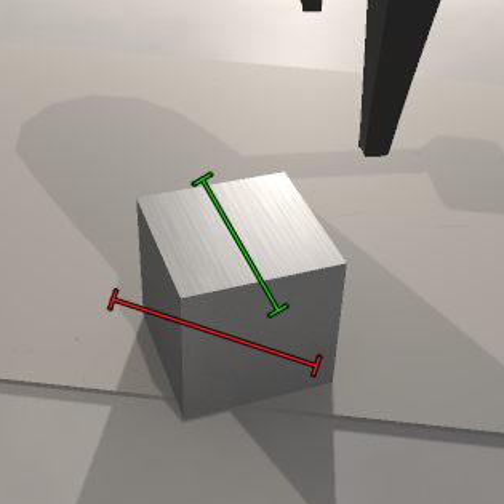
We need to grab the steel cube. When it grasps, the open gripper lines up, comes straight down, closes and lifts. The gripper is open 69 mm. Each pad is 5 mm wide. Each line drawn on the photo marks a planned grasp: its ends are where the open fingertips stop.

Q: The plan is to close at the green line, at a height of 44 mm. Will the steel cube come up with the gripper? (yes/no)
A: yes
